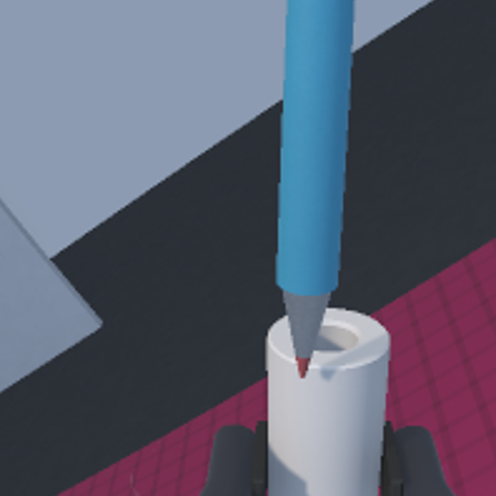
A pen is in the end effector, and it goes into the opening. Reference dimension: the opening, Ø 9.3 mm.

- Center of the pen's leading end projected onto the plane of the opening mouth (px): [302, 376]
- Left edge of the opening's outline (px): [300, 334]
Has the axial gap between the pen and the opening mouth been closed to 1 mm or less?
Yes
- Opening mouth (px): [329, 335]
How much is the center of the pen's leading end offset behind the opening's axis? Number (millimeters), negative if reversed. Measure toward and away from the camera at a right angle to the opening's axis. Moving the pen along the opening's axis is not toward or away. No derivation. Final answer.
-12.8
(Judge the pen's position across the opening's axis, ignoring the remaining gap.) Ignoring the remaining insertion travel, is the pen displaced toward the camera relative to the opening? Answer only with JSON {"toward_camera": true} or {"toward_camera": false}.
{"toward_camera": true}
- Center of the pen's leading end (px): [302, 376]
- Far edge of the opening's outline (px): [329, 321]
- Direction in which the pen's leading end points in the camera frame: [-0.04, 0.94, 0.34]
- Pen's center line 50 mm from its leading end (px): [319, 35]
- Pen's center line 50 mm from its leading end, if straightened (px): [309, 35]
